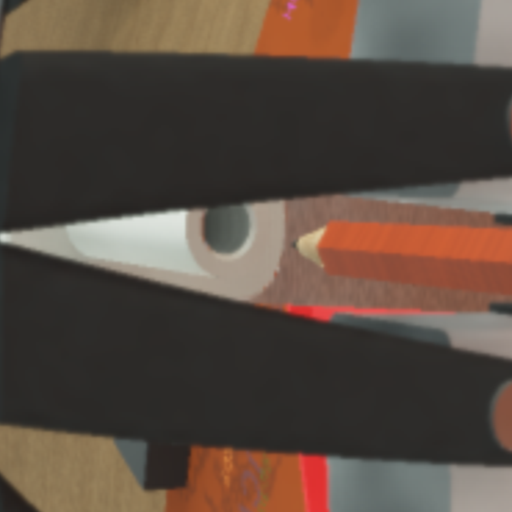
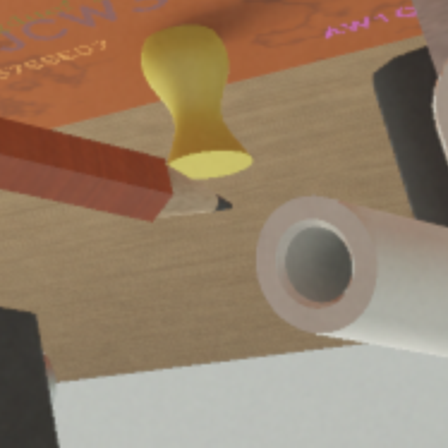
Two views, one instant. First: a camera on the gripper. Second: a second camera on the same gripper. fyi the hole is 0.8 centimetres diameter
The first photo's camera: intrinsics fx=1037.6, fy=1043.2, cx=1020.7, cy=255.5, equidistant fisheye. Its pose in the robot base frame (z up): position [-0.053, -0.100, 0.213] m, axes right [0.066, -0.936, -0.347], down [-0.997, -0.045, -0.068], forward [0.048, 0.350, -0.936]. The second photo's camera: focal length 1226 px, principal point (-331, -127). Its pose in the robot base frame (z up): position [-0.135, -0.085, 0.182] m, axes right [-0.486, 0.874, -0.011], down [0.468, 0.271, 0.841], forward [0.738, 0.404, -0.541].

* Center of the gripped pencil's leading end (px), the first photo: (293, 244)
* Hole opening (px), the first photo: (228, 226)
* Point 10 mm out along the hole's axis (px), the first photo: (258, 227)
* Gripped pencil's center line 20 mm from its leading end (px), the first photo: (371, 251)
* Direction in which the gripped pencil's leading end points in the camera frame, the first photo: [-0.94, -0.05, 0.35]
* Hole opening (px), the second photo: (313, 263)
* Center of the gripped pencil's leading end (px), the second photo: (229, 205)
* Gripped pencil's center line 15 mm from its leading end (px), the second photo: (126, 181)
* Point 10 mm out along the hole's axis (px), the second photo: (251, 249)
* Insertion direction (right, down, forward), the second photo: [0.87, 0.27, 0.40]
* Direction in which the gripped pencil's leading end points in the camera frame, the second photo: [0.87, 0.27, 0.40]
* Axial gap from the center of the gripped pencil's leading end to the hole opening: 14.2 mm
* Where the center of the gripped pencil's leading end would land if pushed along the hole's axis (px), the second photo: (318, 226)
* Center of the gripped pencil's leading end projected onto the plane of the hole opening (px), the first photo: (248, 240)
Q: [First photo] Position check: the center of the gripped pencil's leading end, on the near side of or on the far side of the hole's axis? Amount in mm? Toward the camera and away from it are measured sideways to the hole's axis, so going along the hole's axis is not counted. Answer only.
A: 3.5 mm to the far side
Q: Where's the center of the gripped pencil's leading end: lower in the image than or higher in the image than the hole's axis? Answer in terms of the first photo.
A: Lower
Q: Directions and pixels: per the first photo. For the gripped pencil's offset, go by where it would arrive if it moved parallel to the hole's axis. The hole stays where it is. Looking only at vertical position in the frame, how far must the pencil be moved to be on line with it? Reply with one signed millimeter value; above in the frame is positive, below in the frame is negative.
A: +1.8 mm
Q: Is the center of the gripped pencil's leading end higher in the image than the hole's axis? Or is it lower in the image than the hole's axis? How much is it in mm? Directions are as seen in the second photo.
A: 4.0 mm higher
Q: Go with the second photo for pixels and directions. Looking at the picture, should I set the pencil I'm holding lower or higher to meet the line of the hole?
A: lower
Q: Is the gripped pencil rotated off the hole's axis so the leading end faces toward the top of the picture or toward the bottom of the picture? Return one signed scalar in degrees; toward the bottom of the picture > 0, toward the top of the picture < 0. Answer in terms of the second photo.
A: 0
